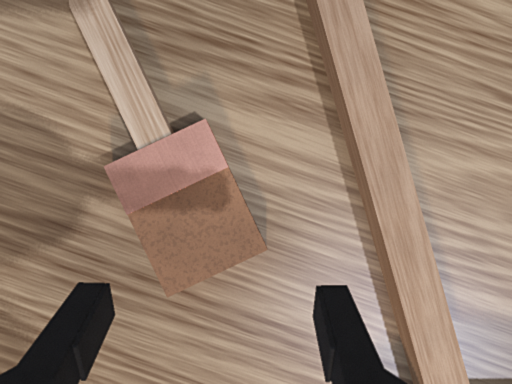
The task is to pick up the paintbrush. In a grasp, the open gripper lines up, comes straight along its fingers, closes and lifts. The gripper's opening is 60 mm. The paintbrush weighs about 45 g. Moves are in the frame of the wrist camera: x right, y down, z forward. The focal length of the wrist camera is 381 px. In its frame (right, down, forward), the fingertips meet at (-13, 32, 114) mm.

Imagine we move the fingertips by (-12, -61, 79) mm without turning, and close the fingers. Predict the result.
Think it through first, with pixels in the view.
Open fingertips: (148, 134) and (267, 136)
Their height above the table: 6 mm
Way in: a finger hits the paintbrush at (132, 153).
Answer: A finger hits the paintbrush on the way in.

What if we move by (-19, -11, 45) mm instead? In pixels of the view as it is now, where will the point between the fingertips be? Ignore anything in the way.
(180, 243)
